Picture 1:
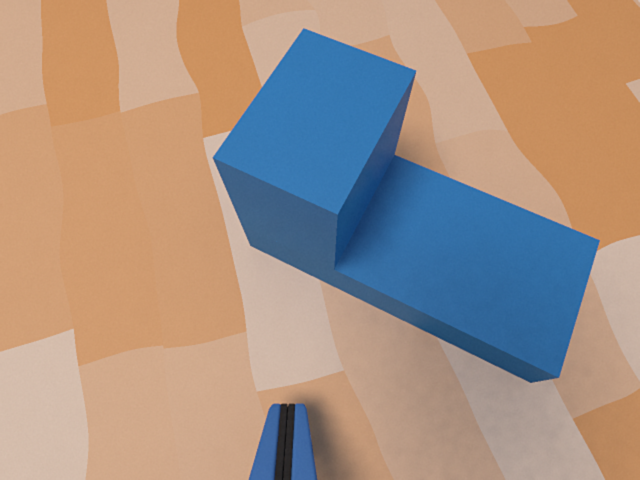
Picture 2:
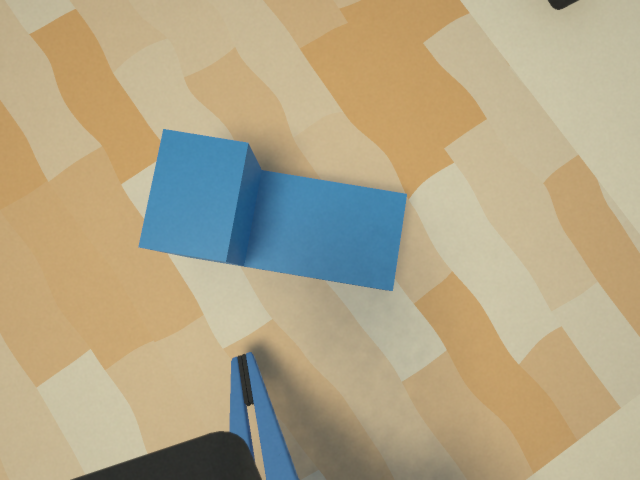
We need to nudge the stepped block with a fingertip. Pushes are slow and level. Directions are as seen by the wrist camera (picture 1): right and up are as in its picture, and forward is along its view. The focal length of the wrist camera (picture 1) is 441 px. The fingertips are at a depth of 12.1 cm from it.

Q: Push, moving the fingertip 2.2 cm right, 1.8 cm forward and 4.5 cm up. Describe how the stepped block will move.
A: It slides along with almost no turn.
